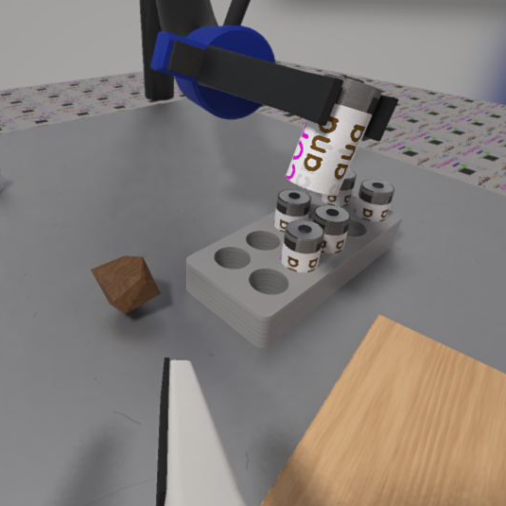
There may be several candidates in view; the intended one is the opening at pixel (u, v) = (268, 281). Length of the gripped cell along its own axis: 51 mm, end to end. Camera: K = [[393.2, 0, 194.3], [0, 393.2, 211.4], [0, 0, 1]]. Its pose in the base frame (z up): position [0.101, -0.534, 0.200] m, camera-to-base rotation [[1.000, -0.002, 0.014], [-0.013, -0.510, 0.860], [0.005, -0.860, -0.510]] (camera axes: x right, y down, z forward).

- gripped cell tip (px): [311, 185]
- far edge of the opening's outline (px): [271, 269]
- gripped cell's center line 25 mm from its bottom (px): [331, 136]
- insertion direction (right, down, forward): [-0.01, 0.86, 0.51]
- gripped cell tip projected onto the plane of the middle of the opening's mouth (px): [288, 314]
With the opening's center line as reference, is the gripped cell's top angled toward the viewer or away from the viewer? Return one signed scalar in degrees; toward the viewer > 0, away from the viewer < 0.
-14
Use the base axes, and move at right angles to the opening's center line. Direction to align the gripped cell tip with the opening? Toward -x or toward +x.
-x
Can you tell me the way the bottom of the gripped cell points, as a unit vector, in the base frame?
[-0.27, -0.16, -0.95]
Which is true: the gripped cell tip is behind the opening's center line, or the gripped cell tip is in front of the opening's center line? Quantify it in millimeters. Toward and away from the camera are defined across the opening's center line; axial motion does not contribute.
27.4 mm in front
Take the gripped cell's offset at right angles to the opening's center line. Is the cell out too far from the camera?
No
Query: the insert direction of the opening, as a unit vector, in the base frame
[0.00, 0.00, -1.00]
